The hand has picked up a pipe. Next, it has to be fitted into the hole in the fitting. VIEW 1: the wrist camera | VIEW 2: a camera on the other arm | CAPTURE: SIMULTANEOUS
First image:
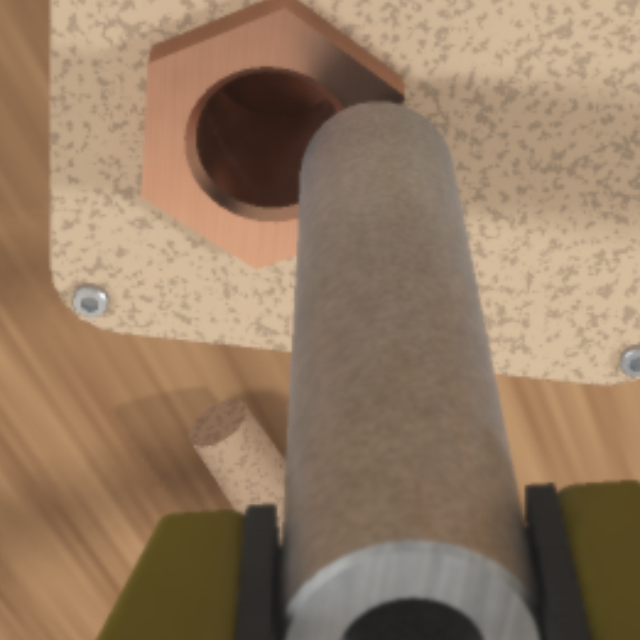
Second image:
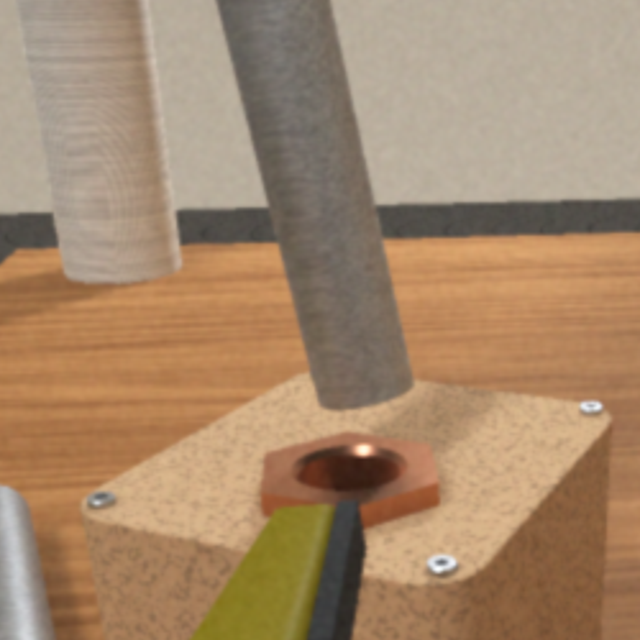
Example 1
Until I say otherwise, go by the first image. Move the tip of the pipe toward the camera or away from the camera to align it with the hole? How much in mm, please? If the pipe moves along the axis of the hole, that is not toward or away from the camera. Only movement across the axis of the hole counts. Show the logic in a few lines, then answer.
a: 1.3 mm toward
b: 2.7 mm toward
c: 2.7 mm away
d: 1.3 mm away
The first image: leading end at (377, 178), hole at (269, 147)
The second image: leading end at (366, 393), hole at (349, 467)
Let g be the gap along the axis, d the offset away from the first image's camera, and s the offset to the right in the first image
s ≈ 12.9 mm
In the first image it looks 2.5 mm out along the axis: 0.48 g + 0.87 d - 0.06 s = 2.5
In the second image it looks 13.3 mm out along the axis: 0.92 g - 0.16 d + 0.36 s = 13.3
Solving: g = 9.2 mm, d = -1.3 mm
Answer: d
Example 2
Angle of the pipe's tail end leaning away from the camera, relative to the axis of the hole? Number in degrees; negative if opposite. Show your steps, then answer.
Leading end at (377, 178)
50 mm back along its center line: (390, 368)
If it were straight, that would be at (387, 454)
The difference has a component of 80.3 px toward the camera
At about 8.64 px/mm, that's 80.3 / 8.64 = 9.3 mm
Its tail end leans asin(9.3 / 50) = 11° that way, so its leading end points away from the camera
Answer: -11
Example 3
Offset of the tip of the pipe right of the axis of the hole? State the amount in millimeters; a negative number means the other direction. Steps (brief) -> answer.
Leading end at (377, 178), hole at (269, 147)
Gap along the axis ≈ 9.3 mm
Pushed straight in, it lands at (376, 139)
Its miss has a component of 106.1 px right
Scale that way ≈ 8.22 px/mm
Offset = 106.1 / 8.22 = 12.9 mm
Answer: 12.9
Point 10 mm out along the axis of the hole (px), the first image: (267, 190)
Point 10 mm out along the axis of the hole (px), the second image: (346, 414)
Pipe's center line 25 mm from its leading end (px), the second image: (334, 258)
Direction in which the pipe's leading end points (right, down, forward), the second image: [0.18, 0.90, 0.40]
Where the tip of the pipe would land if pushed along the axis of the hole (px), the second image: (369, 440)
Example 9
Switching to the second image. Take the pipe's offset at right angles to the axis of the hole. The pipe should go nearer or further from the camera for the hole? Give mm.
Nearer, 12.4 mm.
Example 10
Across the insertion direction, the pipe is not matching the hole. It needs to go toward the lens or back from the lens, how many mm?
Toward the lens, 12.4 mm.
